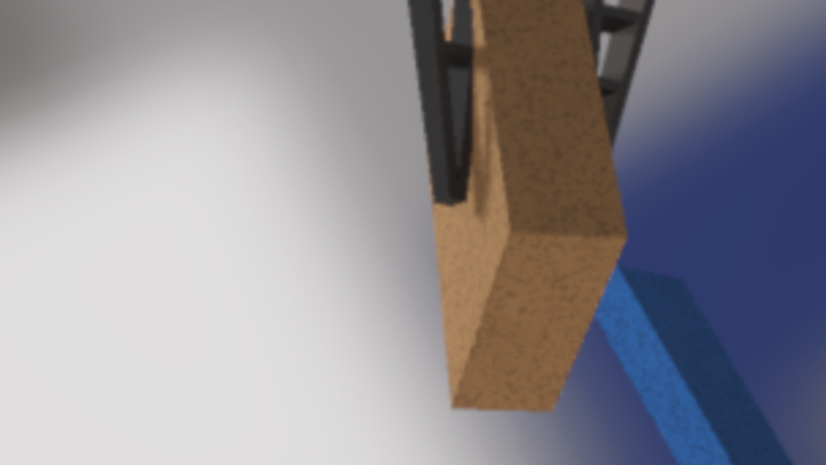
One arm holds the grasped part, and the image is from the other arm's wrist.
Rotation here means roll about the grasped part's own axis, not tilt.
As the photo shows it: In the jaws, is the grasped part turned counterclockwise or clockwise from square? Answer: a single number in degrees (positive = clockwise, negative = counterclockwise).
-17
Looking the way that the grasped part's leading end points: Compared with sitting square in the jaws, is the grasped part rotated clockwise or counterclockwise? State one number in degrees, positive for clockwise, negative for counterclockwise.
17
